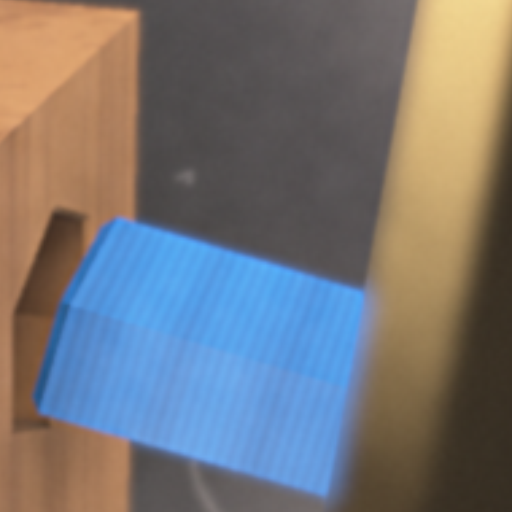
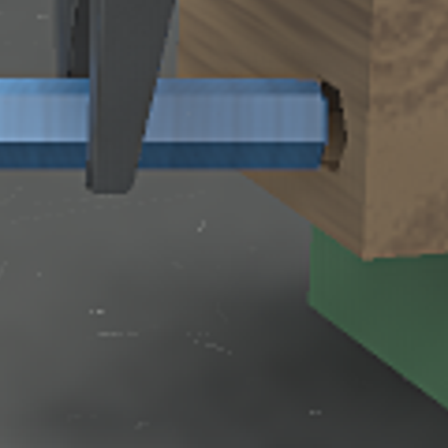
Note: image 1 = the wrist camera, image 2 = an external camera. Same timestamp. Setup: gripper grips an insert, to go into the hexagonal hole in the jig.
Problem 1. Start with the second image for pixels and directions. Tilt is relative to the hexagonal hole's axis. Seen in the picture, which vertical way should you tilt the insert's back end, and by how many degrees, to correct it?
Down, 4°

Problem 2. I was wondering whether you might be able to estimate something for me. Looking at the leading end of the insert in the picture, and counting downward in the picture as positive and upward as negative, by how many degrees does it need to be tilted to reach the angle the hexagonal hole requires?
-4°

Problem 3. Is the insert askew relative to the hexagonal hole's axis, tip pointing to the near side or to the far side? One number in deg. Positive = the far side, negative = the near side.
-12

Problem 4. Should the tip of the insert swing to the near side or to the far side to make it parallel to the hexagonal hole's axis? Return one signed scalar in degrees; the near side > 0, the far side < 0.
-12

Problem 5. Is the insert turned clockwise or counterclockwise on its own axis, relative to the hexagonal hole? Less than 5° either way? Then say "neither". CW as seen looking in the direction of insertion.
Clockwise

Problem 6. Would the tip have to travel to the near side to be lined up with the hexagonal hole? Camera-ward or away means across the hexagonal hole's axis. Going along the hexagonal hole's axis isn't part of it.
No

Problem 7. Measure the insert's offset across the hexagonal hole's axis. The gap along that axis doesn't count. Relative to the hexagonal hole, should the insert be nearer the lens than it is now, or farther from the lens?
Farther
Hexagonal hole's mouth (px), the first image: (54, 318)
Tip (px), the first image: (75, 315)
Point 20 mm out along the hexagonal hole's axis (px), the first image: (417, 351)
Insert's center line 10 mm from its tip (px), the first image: (252, 367)
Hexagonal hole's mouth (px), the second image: (327, 126)
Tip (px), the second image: (320, 124)
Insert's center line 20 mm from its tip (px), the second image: (171, 124)
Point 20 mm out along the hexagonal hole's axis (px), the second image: (187, 135)
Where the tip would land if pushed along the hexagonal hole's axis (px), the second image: (329, 124)
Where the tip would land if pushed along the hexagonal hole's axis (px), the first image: (51, 312)

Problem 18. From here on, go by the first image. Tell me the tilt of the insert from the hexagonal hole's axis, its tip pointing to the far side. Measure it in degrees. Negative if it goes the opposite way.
-6

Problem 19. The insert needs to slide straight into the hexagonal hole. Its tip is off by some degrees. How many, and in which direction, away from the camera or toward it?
6 degrees, toward the camera.
